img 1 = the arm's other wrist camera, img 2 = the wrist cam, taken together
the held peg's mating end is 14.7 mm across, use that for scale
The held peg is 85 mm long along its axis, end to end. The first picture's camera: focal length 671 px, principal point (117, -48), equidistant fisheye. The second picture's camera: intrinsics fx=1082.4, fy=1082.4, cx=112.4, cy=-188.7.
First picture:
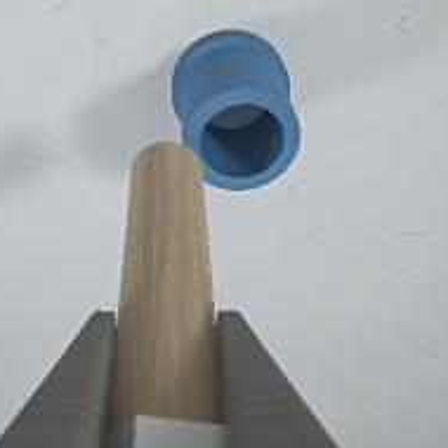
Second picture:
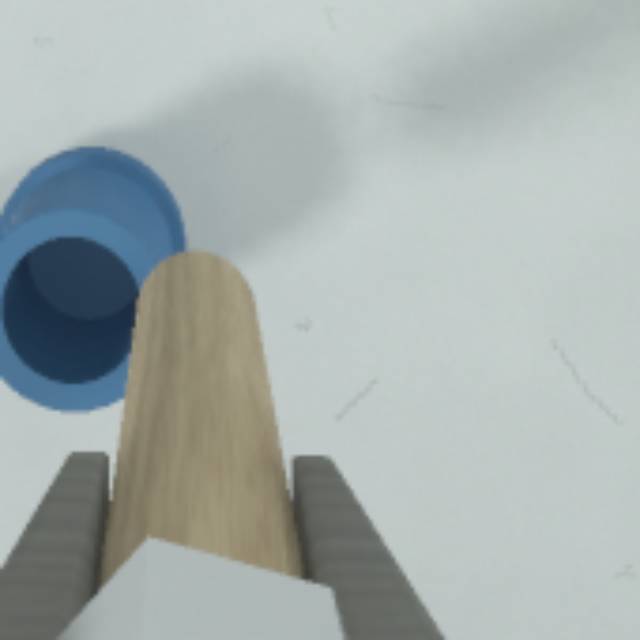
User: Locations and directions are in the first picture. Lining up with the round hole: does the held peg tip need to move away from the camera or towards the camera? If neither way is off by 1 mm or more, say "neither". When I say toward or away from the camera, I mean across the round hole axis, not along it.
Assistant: neither
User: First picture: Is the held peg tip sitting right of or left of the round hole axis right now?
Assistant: left
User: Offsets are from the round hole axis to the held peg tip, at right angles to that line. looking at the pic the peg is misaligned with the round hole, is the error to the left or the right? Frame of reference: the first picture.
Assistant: to the left
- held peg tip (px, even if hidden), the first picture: (166, 167)
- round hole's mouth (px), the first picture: (242, 142)
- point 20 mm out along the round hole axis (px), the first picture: (253, 192)
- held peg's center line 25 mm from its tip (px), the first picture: (166, 239)
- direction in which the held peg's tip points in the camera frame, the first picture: [0.06, -0.22, 0.97]
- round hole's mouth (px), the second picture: (71, 309)
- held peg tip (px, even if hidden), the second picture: (196, 307)
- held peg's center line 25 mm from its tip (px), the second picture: (198, 391)
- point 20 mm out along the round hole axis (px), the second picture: (52, 370)
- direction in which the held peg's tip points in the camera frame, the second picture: [0.07, 0.11, 0.99]
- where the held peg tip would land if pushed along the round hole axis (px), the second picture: (196, 292)
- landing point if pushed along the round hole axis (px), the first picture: (166, 153)
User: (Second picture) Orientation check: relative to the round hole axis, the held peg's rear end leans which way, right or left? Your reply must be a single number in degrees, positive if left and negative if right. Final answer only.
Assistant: 0
